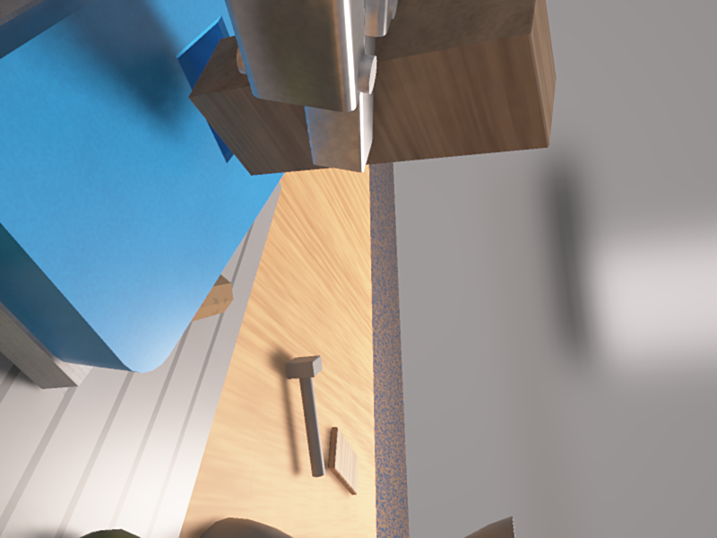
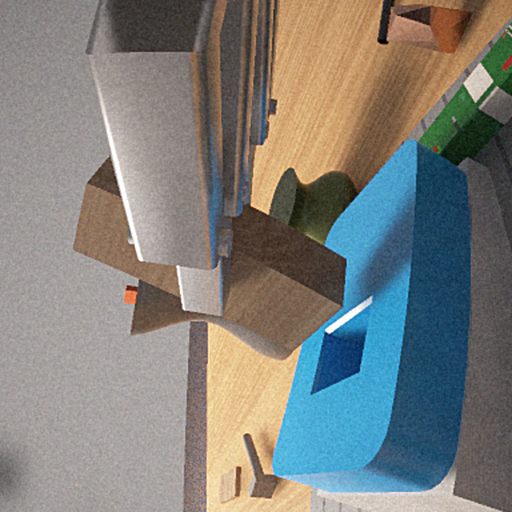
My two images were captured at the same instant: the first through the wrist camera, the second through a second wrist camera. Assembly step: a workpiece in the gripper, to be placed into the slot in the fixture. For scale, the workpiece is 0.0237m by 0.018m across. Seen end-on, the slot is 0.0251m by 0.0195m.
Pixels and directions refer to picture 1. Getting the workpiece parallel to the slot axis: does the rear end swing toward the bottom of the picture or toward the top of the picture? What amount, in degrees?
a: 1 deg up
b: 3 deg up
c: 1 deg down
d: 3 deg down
d
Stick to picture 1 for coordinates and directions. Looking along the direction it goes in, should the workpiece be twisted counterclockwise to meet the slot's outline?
No.
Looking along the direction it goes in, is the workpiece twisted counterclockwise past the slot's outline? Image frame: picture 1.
Yes.
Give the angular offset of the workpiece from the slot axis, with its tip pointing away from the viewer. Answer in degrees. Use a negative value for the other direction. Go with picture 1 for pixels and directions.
4
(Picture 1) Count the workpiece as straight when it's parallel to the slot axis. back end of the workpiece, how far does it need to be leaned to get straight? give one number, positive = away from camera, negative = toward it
+4°
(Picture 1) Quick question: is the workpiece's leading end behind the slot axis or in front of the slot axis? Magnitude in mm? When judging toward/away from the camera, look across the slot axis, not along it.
8.8 mm in front
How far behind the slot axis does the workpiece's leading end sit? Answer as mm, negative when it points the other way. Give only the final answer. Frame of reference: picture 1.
-8.8
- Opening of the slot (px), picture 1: (224, 90)
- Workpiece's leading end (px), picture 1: (235, 110)
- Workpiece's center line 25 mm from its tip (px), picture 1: (332, 94)
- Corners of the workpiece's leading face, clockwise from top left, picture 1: (219, 39), (274, 120), (249, 175), (187, 97)
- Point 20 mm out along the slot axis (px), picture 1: (297, 82)
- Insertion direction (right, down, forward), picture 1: [-0.93, -0.03, 0.37]
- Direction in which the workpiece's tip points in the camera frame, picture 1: [-0.89, 0.00, 0.45]
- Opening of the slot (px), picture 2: (340, 348)
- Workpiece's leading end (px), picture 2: (320, 306)
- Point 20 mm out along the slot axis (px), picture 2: (273, 320)
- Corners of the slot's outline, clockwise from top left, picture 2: (325, 332), (370, 300), (357, 369), (312, 391)
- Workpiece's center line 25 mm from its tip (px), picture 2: (239, 264)
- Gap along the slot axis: 8.1 mm
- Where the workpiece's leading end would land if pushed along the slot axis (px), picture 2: (345, 317)
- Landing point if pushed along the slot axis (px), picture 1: (205, 112)
